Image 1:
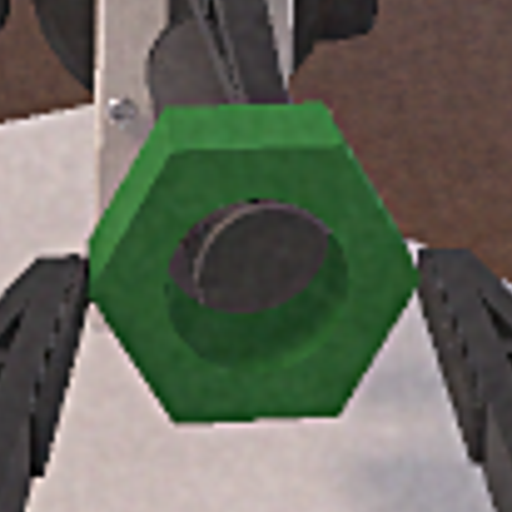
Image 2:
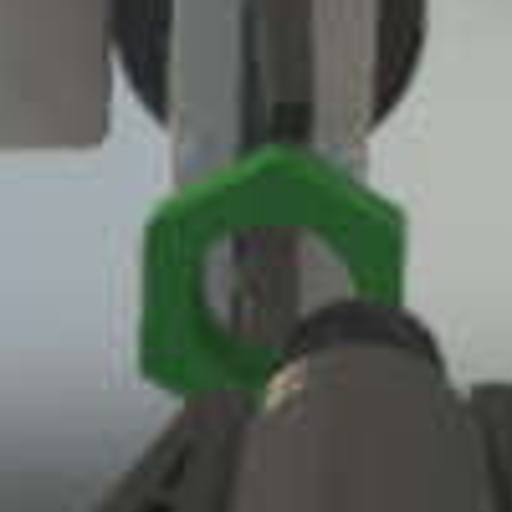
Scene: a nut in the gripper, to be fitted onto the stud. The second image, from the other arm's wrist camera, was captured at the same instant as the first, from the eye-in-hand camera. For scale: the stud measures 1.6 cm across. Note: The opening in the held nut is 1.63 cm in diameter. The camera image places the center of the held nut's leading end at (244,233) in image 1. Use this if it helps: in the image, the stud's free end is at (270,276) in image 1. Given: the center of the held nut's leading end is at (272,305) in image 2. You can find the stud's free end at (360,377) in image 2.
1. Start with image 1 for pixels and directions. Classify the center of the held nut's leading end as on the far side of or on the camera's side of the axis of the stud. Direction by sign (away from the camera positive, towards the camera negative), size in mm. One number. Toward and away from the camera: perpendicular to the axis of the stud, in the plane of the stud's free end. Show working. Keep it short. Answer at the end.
Image 1: leading end at (244,233), stud at (270,276)
Image 2: leading end at (272,305), stud at (360,377)
Let g be the gap along the axis, d the offset away from image 1's camera, and s the offset to the right in image 1
s ≈ -1.3 mm
In image 1 it looks -4.6 mm out along the axis: 0.35 g + 0.94 d + 0.01 s = -4.6
In image 2 it looks 7.2 mm out along the axis: 0.27 g - 0.31 d - 0.91 s = 7.2
Solving: g = 11.7 mm, d = -9.2 mm
Answer: -9.2
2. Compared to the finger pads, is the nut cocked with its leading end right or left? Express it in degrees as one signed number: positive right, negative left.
-5
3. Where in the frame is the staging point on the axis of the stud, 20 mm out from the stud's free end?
(291,349)
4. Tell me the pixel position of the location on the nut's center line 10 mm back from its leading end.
(254,272)
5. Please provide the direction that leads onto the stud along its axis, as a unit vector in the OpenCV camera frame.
[-0.16, -0.19, 0.97]
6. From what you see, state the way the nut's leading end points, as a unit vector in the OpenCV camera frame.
[-0.16, -0.23, 0.96]
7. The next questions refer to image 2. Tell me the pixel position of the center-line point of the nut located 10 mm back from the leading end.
(279,283)
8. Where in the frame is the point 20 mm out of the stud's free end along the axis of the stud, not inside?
(358,324)
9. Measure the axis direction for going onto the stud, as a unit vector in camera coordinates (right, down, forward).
[0.08, 0.11, -0.99]
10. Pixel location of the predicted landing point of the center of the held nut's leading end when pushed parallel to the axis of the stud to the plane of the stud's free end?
(266,336)
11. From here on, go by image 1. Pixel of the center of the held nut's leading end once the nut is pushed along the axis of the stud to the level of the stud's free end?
(235,196)
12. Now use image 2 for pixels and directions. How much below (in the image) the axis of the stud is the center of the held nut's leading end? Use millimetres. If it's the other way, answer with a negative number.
-4.0
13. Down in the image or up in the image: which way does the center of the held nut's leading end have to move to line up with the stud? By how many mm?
down, 4.0 mm
